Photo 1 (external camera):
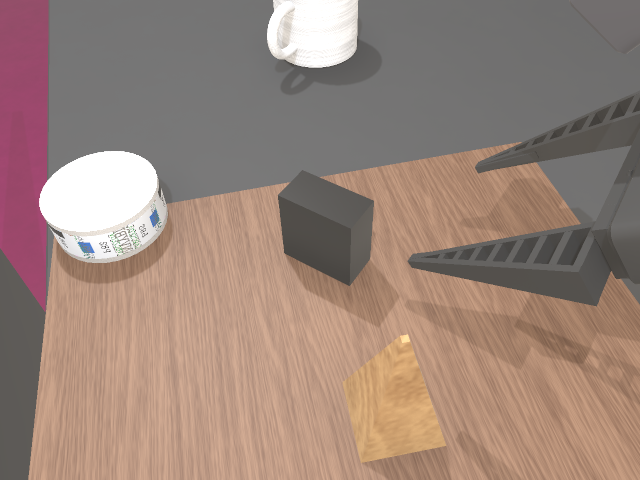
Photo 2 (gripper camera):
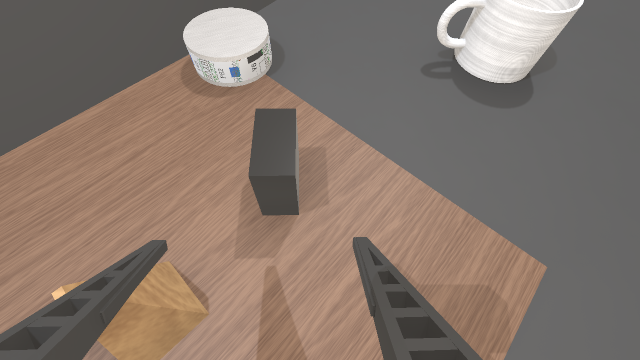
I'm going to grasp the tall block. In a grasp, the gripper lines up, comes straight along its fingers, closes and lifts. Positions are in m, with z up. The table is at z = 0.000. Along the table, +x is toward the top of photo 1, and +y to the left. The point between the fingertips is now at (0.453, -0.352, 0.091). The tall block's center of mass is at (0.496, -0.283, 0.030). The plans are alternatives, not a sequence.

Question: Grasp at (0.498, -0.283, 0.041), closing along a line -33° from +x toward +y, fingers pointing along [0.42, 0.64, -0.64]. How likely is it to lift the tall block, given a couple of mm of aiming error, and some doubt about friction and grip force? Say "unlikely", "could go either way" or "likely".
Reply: likely

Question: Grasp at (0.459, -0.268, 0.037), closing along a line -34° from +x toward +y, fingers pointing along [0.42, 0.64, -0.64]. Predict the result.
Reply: A finger hits the tall block on the way in.

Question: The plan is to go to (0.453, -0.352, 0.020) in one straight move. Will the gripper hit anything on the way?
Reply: No
